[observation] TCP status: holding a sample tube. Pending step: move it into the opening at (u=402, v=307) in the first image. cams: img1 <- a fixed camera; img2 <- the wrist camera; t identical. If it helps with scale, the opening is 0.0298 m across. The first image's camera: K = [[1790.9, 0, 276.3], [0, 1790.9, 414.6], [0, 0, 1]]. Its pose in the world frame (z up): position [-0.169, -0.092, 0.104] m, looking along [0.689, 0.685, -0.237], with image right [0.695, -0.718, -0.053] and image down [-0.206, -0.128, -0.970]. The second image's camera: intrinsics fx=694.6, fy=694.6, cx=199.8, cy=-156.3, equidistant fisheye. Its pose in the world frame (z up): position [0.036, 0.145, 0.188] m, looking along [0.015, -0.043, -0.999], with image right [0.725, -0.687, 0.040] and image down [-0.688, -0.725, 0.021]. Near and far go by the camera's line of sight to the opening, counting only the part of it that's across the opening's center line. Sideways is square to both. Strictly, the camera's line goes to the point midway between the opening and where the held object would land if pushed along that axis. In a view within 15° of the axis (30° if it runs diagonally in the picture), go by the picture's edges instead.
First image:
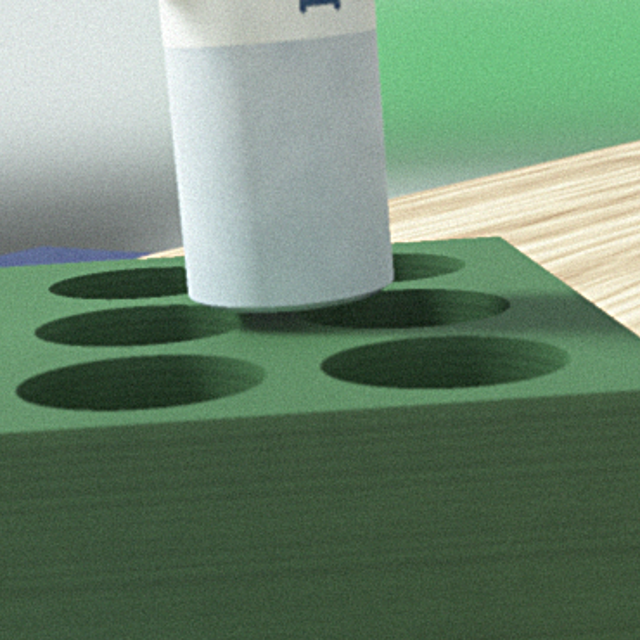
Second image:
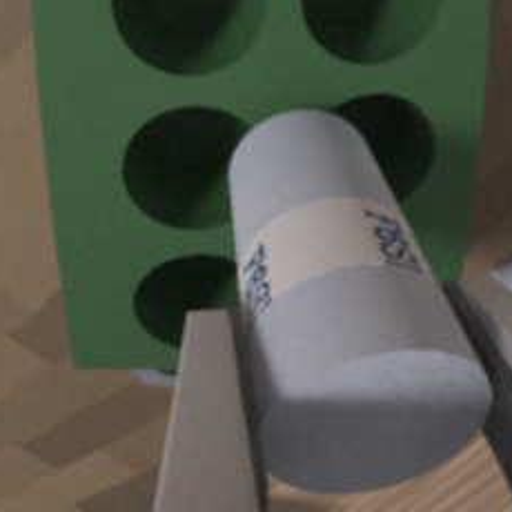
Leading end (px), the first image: (291, 292)
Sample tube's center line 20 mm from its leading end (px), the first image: (279, 147)
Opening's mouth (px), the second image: (368, 158)
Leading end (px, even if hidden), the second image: (299, 170)
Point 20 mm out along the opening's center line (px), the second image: (397, 204)
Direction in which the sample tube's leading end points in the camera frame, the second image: [-0.01, -0.04, 1.00]
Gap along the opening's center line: 3.1 mm
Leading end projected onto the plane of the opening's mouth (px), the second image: (297, 163)
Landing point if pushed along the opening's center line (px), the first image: (293, 314)
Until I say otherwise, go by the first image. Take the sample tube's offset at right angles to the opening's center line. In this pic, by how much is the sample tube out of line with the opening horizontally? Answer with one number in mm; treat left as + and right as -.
+15.3 mm
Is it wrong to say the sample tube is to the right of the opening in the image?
Yes
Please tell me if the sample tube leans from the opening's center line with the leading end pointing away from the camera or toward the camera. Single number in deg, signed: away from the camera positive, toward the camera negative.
1
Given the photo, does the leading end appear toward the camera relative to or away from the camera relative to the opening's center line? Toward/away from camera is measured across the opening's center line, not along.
Toward
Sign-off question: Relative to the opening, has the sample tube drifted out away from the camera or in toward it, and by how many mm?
In toward the camera, 1.2 mm
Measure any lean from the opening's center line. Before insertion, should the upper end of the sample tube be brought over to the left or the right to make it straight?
right
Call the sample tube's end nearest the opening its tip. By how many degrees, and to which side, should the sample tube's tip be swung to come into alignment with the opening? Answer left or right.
2 degrees, left
